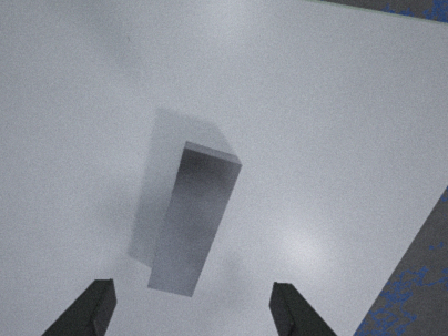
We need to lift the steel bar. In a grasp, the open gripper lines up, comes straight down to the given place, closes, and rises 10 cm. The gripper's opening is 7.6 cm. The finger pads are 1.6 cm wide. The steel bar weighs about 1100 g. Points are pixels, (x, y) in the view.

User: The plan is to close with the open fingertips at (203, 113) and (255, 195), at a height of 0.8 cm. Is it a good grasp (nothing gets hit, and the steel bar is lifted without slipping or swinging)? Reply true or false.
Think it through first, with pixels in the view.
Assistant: Way in: clear.
The fingers overlap it by 1.8 cm from their tips.
They meet a corner or a slope.
That's too steep for friction to hold.
Answer: false
